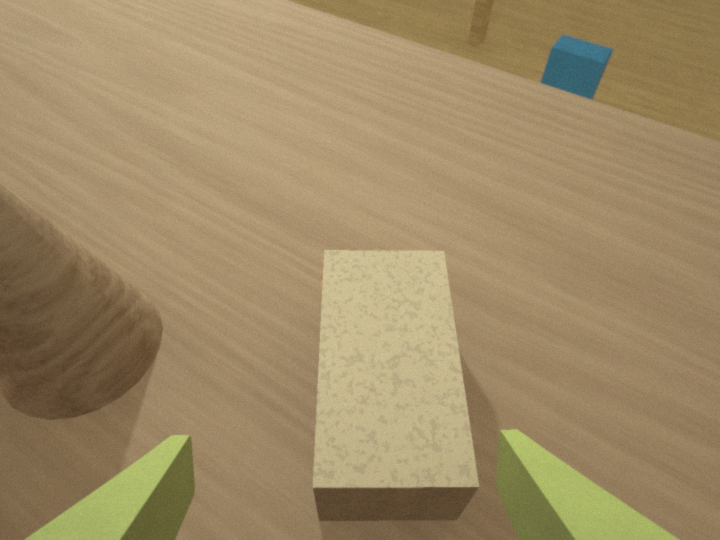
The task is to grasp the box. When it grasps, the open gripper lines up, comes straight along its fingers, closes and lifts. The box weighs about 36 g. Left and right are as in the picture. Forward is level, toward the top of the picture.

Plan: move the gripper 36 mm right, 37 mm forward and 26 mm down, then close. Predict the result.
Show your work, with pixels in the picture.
Open fingertips: (334, 381) and (562, 378)
Their height above the table: 19 mm
Way in: a finger hits the box at (332, 466).
Answer: A finger hits the box on the way in.

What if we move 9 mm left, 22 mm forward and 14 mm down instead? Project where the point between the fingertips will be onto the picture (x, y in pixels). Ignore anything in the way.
(319, 405)

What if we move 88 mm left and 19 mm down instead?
(46, 479)

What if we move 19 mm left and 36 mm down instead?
(288, 497)

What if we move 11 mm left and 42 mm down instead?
(314, 503)

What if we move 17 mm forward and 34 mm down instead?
(348, 442)

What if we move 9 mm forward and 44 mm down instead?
(347, 476)

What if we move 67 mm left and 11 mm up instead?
(73, 443)
